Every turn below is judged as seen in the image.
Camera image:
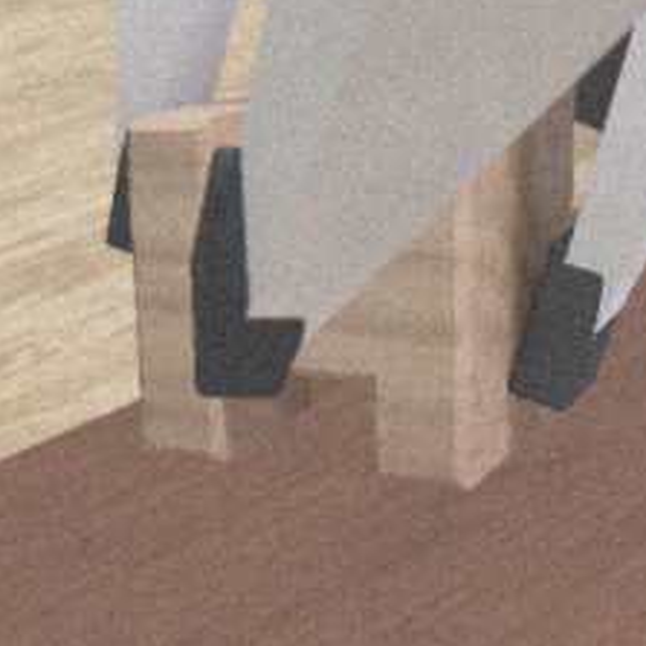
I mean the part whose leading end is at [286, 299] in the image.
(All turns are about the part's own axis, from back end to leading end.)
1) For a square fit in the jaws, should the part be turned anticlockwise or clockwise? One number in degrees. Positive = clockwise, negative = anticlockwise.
17
